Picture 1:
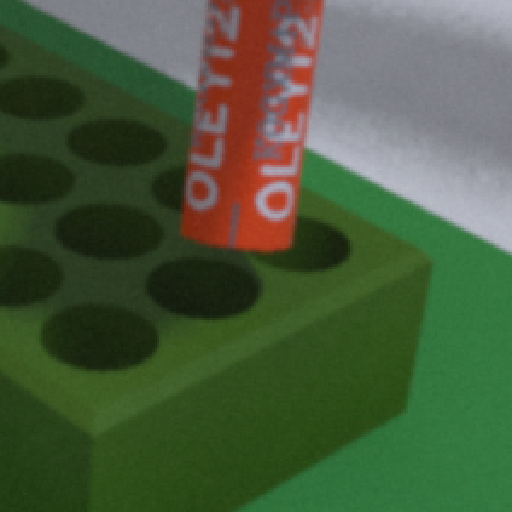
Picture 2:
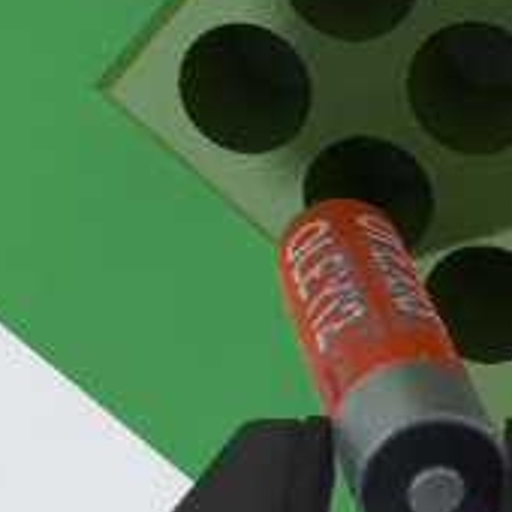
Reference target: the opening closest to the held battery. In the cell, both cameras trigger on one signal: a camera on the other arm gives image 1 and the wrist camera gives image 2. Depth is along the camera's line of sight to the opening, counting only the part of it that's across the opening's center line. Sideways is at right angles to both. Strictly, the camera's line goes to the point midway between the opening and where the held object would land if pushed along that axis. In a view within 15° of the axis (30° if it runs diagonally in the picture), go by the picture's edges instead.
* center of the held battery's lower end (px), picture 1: [235, 241]
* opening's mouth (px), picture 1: [202, 287]
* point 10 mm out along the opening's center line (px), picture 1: [208, 222]
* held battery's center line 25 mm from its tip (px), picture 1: [260, 41]
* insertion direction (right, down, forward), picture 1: [-0.06, 0.79, 0.61]
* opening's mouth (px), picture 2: [367, 199]
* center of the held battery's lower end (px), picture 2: [337, 257]
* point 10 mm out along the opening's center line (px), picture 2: [350, 232]
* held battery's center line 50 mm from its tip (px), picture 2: [434, 487]
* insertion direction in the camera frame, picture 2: [0.11, -0.45, 0.89]
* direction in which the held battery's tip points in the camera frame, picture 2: [-0.25, -0.47, 0.85]
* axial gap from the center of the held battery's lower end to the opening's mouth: 8.7 mm
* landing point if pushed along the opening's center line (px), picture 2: [352, 228]
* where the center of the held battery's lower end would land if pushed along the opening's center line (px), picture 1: [229, 298]
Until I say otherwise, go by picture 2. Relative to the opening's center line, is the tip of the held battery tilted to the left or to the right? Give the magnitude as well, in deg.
left, 19.6 degrees
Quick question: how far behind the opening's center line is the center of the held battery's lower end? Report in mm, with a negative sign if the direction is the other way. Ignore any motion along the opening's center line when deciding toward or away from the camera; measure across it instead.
4.1
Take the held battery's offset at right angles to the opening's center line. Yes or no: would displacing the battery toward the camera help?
Yes
